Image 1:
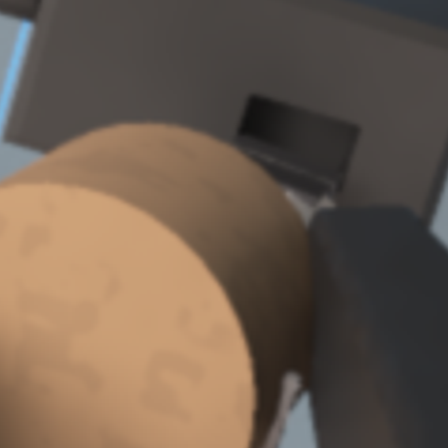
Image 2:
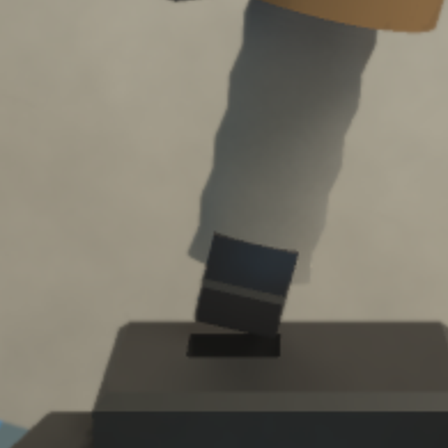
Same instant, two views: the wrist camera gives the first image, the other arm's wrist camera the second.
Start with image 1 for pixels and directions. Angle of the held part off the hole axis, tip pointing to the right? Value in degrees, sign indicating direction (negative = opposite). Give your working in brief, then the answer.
Tip at (283,182)
30 mm back along its center line: (149,299)
If it were straight, that would be at (271,368)
The difference has a component of 126.5 px to the left
At about 18.89 px/mm, that's 126.5 / 18.89 = 6.7 mm
Its rear end leans asin(6.7 / 30) = 13° that way, so its tip points to the right
=> 13
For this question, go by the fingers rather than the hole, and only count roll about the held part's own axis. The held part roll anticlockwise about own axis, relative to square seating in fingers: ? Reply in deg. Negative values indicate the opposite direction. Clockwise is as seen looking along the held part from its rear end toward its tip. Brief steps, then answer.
Across its tip, its midline runs from (234,163) to (334,202)
Square in the fingers, that would run from (231,180) to (336,185)
So it's rolled about 19° clockwise
=> -19
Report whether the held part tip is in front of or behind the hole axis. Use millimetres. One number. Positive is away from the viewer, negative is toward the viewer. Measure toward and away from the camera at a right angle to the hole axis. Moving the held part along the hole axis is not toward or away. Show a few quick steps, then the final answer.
Image 1: tip at (283,182), hole at (294,143)
Image 2: tip at (235,319), hole at (234,345)
Let g be the gap along the axis, d the offset away from image 1's camera, and s the offset to the right in image 1
s ≈ -0.6 mm
In image 1 it looks 2.6 mm out along the axis: 0.31 g + 0.95 d + 0.01 s = 2.6
In image 2 it looks 2.2 mm out along the axis: 0.92 g + 0.39 d - 0.08 s = 2.2
Solving: g = 1.4 mm, d = 2.3 mm
=> 2.3
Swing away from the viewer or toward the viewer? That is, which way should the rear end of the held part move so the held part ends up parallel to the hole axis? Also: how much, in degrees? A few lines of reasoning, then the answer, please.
Tip at (283,182)
30 mm back along its center line: (149,299)
If it were straight, that would be at (271,368)
The difference has a component of 51.8 px toward the viewer
At about 17.59 px/mm, that's 51.8 / 17.59 = 2.9 mm
Its rear end leans asin(2.9 / 30) = 6° that way, so its tip points away from the viewer
=> 6° away
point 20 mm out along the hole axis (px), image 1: (289,250)
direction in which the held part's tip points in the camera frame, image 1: [0.33, -0.11, 0.94]
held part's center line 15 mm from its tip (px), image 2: (276,158)
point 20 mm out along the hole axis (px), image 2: (230,114)
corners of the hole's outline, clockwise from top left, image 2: (189,333), (280,333), (280,357), (185,357)
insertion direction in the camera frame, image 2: [0.00, 0.94, 0.33]
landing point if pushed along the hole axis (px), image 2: (235,333)
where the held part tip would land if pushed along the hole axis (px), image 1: (284,176)
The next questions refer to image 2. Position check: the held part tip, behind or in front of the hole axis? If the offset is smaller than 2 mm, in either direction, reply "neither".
behind
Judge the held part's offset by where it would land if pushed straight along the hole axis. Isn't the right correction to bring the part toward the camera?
Yes
